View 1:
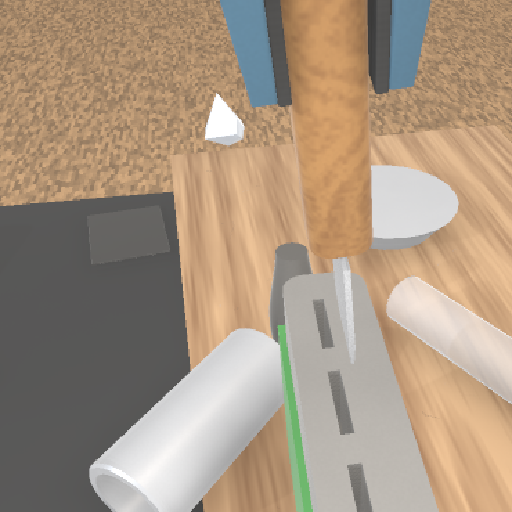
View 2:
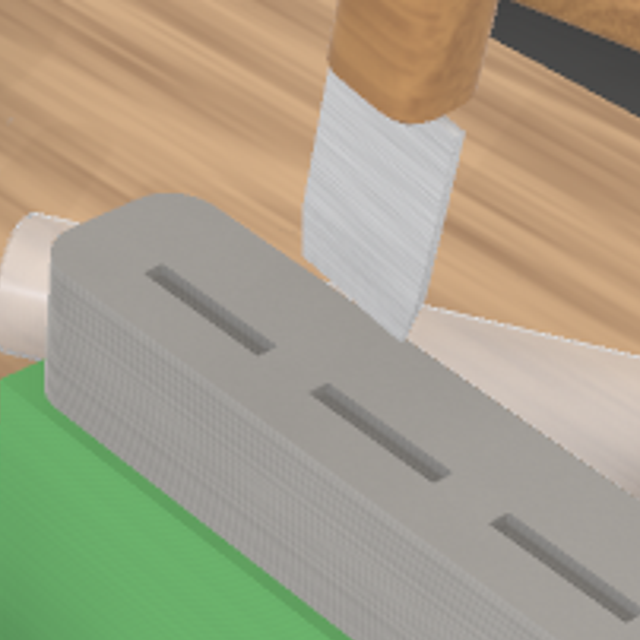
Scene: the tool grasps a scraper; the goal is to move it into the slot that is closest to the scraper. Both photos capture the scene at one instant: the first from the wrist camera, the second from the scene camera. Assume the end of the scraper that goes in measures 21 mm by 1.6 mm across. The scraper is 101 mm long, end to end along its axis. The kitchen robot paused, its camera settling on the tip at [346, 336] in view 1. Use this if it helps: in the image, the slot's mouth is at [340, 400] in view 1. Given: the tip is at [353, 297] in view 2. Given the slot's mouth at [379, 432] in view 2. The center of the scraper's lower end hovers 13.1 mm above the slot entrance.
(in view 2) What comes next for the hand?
Tilt the scraper's upper end 3° to the left and 9° further from the camera, pivoting on its tip. Shift the scraper 5.6 mm to the right and 9.6 mm nearer to the camera. Then push it straight in.
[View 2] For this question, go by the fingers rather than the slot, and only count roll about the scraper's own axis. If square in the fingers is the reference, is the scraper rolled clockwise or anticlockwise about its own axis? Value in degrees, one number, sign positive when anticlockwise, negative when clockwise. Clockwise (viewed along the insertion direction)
0
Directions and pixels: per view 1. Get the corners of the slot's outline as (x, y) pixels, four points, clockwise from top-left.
[327, 371], [340, 370], [354, 432], [340, 434]
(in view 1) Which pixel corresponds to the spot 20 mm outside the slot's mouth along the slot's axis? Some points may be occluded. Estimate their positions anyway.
[340, 345]
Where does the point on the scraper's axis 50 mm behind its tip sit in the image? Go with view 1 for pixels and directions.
[334, 183]
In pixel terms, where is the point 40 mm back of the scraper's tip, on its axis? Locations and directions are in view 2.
[406, 51]
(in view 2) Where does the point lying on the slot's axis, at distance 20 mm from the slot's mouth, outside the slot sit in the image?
[398, 302]
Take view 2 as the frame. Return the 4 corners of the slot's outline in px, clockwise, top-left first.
[307, 392], [328, 382], [453, 472], [433, 483]
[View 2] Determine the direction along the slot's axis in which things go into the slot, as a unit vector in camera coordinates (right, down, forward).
[-0.04, 0.72, 0.69]
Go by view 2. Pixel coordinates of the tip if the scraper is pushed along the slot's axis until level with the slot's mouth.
[342, 381]
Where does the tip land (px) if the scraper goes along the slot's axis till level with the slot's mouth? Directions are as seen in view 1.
[346, 371]
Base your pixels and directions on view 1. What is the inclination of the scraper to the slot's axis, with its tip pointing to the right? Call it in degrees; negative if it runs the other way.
+3
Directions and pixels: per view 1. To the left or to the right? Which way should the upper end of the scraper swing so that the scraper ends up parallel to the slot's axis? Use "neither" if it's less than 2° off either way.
Right
